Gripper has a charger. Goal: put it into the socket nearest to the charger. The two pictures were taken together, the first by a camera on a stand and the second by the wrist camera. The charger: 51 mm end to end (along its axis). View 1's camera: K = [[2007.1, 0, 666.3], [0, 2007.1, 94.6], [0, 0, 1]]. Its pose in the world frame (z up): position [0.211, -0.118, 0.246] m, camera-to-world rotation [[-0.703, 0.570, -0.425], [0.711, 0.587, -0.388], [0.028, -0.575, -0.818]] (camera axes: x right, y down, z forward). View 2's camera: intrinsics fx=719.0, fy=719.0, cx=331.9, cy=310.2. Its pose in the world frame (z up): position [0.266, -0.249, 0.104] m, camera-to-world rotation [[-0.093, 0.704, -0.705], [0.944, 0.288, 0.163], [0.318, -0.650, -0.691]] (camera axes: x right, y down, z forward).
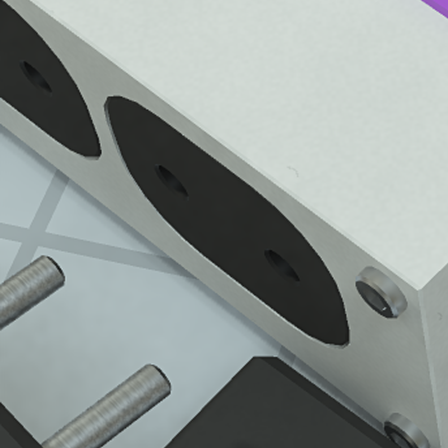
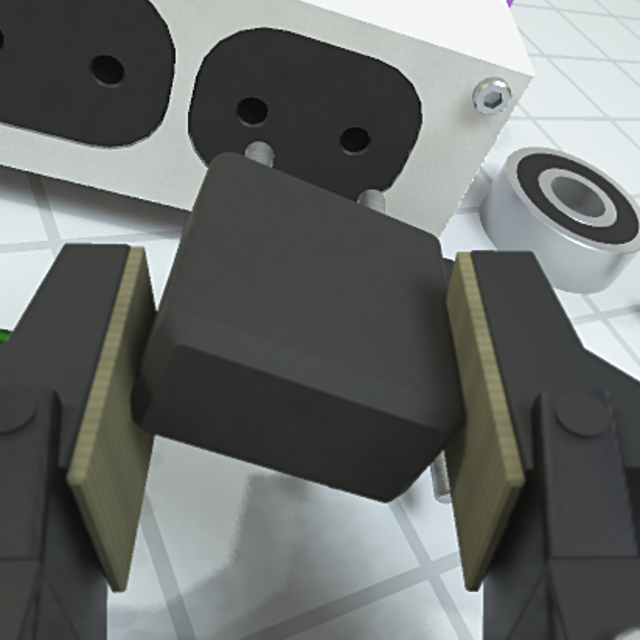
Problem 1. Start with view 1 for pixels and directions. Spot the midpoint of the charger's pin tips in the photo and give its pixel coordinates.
[108, 321]

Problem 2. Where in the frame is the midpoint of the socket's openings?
[226, 224]

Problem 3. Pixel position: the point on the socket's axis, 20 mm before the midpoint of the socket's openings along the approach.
[102, 337]

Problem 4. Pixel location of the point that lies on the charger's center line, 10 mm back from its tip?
[36, 374]

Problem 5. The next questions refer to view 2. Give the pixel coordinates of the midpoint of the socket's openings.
[304, 127]

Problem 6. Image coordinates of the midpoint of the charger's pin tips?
[316, 176]

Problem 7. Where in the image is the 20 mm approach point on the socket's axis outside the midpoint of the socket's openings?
[302, 197]

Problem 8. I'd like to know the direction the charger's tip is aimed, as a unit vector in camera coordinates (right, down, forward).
[0.03, -0.65, 0.76]

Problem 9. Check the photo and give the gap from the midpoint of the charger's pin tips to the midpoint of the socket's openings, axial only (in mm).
19.1

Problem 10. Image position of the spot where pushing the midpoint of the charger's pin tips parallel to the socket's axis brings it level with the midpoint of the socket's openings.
[317, 110]

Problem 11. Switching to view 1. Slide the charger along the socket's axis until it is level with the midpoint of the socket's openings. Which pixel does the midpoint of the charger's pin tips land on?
[227, 212]

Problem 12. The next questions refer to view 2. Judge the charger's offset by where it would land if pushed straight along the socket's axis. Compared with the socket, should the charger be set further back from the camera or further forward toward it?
Further back

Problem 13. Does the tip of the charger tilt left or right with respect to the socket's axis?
Right

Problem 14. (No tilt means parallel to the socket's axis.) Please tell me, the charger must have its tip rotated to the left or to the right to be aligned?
To the left.

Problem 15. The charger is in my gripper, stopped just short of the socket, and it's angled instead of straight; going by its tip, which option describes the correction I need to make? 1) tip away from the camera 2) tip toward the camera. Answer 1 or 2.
2

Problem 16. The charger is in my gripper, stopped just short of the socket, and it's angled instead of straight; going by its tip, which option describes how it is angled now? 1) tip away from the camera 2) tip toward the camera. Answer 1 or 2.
1

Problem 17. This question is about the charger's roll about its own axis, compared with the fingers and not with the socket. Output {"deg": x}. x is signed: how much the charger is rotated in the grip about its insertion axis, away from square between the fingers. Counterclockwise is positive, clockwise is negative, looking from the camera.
{"deg": -22.5}

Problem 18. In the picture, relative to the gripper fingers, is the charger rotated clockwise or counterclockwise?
It's rotated clockwise.

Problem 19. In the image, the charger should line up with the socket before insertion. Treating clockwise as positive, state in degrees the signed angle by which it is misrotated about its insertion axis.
+6.1°

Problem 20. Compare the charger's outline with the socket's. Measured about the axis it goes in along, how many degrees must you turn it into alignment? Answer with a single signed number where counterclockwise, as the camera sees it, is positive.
+6.1 degrees

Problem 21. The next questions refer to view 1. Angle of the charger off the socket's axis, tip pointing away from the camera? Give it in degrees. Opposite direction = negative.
2.5
